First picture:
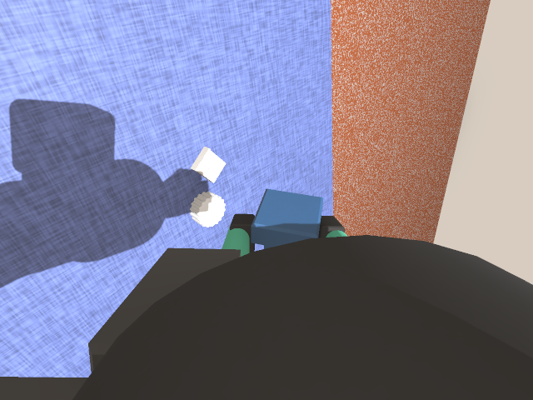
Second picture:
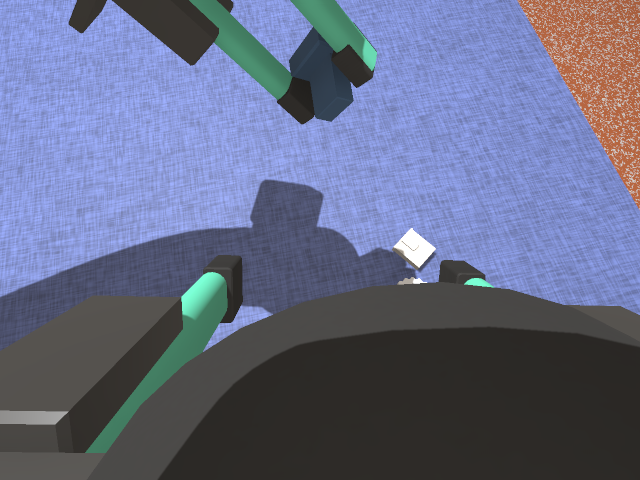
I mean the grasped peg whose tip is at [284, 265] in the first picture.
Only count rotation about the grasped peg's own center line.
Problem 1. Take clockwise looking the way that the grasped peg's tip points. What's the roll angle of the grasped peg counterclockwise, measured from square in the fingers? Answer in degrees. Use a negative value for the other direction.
-13
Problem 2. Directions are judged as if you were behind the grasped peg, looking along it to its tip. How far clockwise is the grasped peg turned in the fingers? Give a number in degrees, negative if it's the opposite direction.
13
